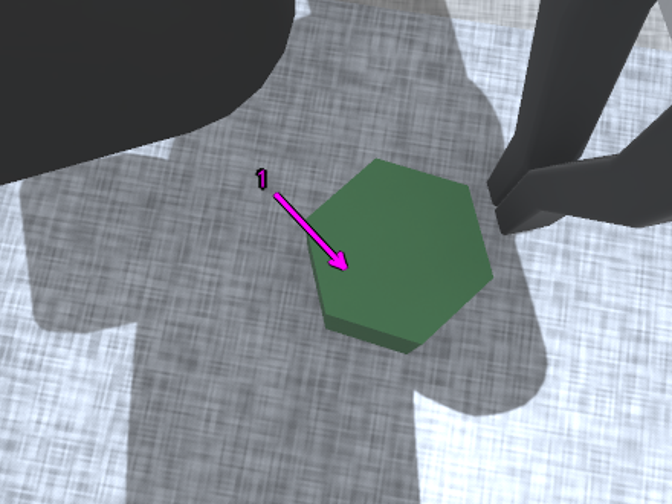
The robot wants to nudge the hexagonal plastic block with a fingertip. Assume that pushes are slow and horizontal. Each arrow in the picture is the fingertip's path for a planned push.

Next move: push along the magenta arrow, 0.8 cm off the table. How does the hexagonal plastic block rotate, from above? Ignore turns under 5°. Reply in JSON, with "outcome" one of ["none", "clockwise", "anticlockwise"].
{"outcome": "anticlockwise"}
